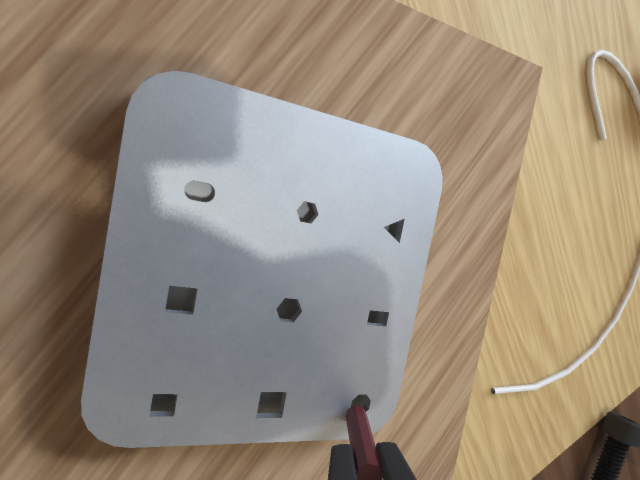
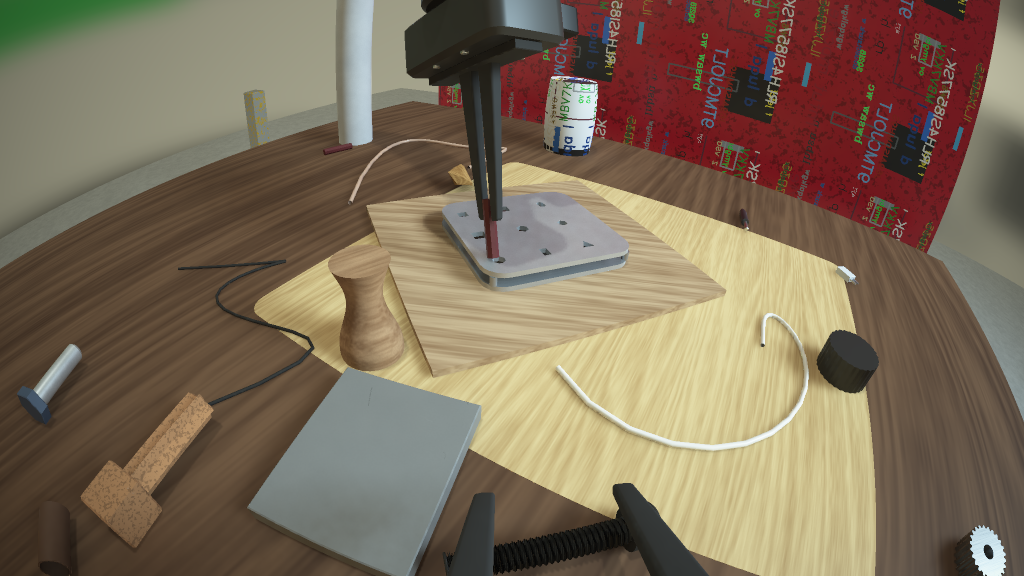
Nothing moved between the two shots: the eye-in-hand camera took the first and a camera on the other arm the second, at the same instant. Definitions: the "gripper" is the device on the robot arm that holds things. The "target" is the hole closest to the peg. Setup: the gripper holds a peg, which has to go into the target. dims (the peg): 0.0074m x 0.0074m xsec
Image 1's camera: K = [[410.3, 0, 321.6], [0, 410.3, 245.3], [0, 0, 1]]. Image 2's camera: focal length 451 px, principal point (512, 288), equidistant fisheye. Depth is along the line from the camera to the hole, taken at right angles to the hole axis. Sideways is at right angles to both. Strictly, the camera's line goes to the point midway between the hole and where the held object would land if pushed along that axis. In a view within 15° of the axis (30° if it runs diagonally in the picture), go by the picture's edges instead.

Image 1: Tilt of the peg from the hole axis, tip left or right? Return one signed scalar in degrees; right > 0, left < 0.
+13

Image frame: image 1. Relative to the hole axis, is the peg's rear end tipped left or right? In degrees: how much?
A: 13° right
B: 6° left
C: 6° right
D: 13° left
D

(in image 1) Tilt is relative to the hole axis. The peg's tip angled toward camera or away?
away
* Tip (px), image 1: (356, 415)
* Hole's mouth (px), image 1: (360, 404)
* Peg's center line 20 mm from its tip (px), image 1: (362, 443)
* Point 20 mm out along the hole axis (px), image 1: (387, 433)
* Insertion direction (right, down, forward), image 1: [-0.37, -0.13, 0.92]
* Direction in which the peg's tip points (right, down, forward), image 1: [-0.02, -0.05, 1.00]
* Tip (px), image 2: (493, 257)
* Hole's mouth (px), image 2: (499, 259)
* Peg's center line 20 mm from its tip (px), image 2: (490, 226)
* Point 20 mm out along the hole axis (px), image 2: (500, 232)
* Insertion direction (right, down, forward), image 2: [-0.07, 0.82, 0.57]
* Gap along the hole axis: 1.5 mm
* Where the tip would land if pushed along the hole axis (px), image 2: (493, 259)
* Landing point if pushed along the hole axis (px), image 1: (354, 413)
